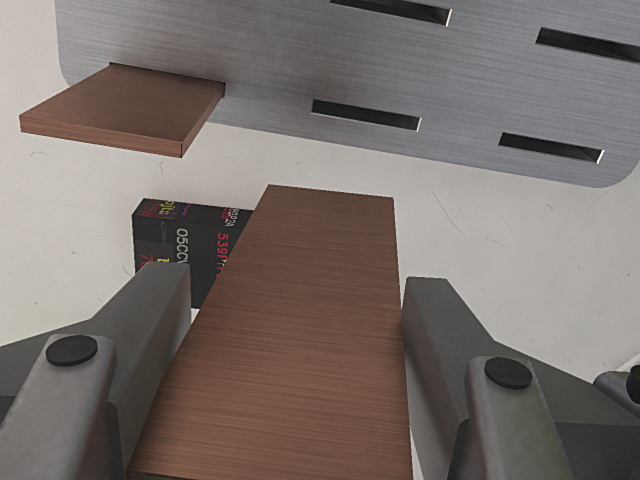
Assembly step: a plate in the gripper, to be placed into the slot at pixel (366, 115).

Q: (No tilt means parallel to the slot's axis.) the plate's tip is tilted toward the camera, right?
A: no
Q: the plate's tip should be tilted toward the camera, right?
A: yes
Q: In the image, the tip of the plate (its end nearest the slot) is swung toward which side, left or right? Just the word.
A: right
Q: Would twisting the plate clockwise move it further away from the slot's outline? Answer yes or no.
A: No
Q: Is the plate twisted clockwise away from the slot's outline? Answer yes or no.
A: No
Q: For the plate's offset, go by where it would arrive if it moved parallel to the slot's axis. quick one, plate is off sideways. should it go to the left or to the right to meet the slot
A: to the right
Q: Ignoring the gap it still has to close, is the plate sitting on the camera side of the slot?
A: No
